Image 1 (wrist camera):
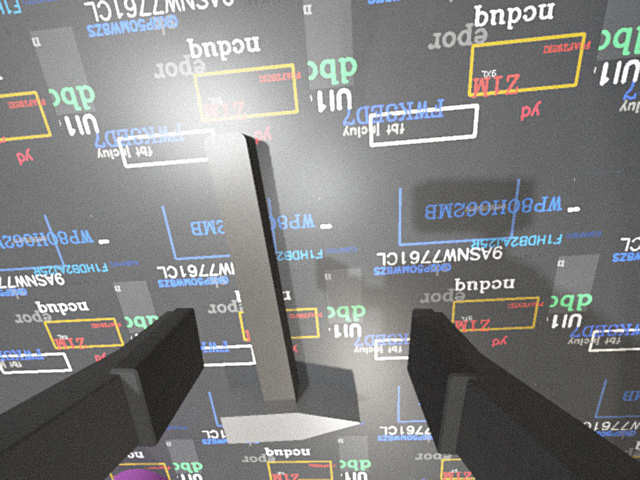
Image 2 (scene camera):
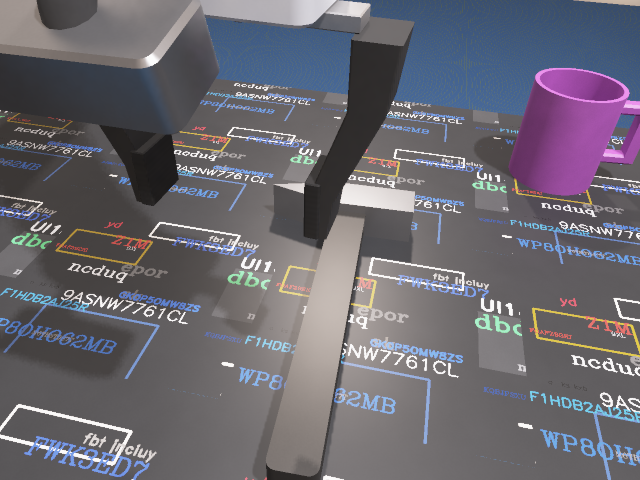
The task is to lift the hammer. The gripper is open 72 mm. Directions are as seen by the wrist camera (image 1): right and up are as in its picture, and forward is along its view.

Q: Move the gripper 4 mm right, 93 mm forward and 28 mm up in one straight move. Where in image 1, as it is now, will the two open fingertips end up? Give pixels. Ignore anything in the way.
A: [266, 249] and [368, 248]

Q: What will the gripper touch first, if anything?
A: The hammer
